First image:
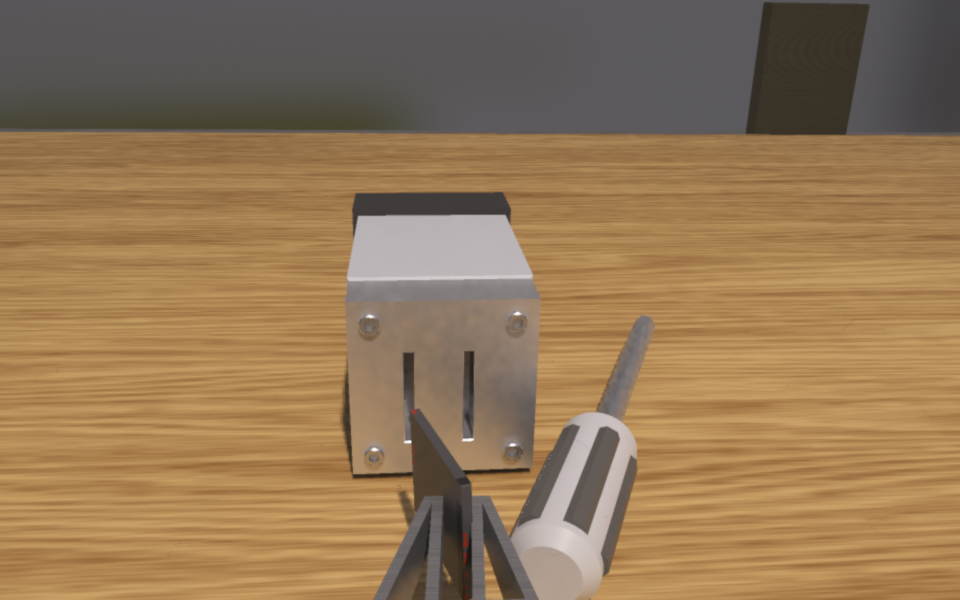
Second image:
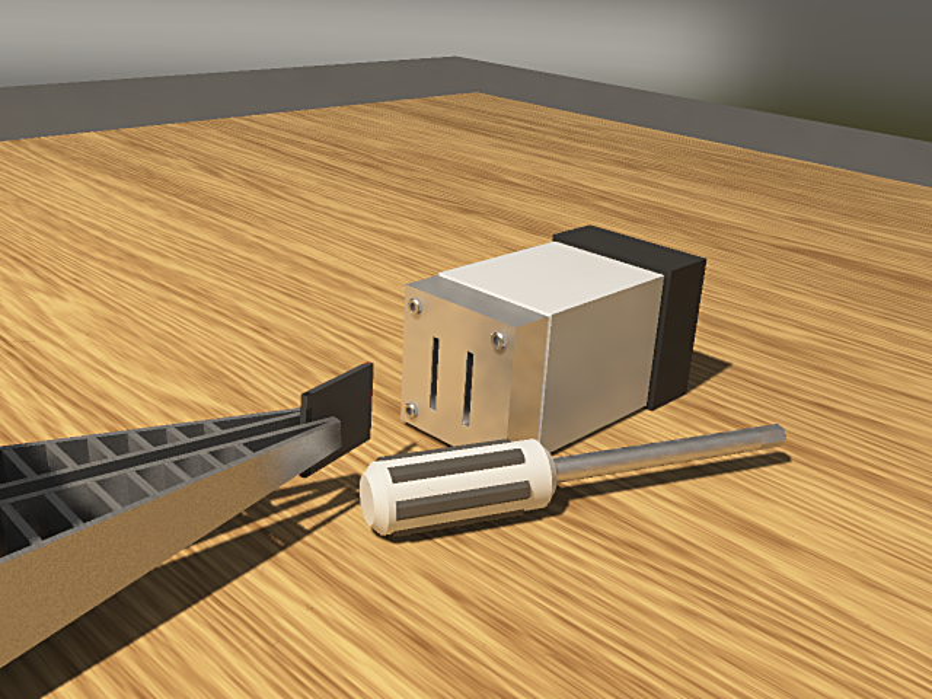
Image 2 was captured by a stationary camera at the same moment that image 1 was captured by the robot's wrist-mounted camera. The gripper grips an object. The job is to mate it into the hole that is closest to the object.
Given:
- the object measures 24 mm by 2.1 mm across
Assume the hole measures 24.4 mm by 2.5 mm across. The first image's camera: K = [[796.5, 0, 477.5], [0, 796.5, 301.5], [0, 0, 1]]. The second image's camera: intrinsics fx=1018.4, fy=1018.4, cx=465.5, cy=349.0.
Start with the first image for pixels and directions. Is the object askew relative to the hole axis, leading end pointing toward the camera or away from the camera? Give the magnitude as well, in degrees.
away, 3 degrees

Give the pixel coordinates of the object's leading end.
[416, 459]

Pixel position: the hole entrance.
[409, 398]

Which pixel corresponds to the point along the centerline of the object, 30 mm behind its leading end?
[463, 538]

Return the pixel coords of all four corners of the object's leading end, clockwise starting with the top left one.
[409, 409], [419, 407], [423, 507], [414, 509]

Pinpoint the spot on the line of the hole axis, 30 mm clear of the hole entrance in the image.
[410, 466]

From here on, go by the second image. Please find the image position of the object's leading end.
[369, 400]

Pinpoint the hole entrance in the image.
[434, 374]

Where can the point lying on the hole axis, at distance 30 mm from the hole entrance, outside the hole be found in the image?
[360, 401]

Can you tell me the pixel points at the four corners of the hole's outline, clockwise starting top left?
[432, 336], [438, 339], [435, 411], [429, 408]

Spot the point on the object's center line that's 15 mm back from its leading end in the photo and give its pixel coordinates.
[339, 416]

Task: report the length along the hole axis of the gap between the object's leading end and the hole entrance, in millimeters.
27.5 mm

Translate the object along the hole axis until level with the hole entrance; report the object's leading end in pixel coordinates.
[437, 375]

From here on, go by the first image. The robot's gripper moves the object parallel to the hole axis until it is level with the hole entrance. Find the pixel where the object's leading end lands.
[414, 398]

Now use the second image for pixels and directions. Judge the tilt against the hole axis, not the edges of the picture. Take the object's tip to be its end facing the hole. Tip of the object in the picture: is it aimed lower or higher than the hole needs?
higher
